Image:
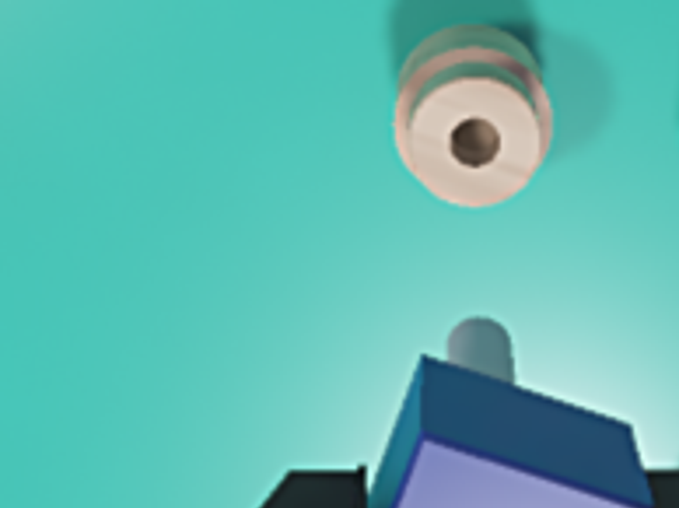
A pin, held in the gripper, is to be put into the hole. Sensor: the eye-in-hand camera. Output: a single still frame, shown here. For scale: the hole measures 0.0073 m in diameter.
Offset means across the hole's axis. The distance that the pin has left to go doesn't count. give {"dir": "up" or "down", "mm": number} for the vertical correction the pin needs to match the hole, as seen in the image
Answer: {"dir": "down", "mm": 4.9}
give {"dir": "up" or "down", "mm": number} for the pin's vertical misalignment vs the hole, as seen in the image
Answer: {"dir": "up", "mm": 4.9}
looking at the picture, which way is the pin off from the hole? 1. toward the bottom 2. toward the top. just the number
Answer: 2
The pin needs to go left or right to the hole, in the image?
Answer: Right
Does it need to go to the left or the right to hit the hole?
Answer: right
